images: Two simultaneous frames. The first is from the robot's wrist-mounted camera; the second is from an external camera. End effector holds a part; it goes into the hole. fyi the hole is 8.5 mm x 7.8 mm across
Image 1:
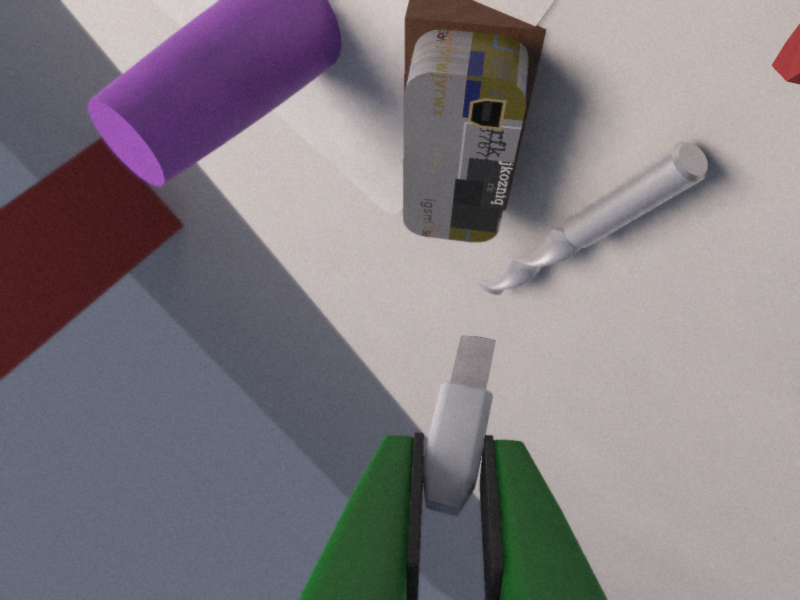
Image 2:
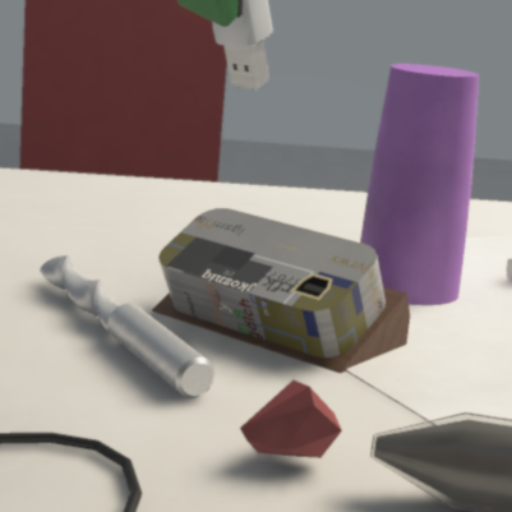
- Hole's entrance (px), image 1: [486, 113]
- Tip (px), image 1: [477, 344]
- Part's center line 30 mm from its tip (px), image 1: [447, 483]
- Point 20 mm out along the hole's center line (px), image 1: [480, 167]
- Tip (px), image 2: [252, 82]
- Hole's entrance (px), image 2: [313, 286]
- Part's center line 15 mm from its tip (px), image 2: [242, 26]
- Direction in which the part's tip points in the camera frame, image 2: [0.15, 0.82, 0.55]
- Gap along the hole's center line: 70.0 mm
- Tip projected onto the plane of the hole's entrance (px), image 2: [303, 292]
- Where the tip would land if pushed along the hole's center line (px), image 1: [498, 119]
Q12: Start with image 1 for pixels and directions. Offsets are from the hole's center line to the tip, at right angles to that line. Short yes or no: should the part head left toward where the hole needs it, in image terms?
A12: Yes
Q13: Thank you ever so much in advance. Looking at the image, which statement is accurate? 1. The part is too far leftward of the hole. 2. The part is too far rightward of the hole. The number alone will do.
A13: 2
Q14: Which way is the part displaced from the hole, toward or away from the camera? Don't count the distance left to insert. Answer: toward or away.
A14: away
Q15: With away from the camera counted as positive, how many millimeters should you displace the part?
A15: -1.6 mm
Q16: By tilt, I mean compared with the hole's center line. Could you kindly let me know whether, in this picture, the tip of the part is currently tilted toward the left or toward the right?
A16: The tip is tilted toward the right.
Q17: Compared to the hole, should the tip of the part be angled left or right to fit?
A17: Left.
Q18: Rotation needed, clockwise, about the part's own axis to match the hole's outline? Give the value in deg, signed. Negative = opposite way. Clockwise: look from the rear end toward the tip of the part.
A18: 2.2
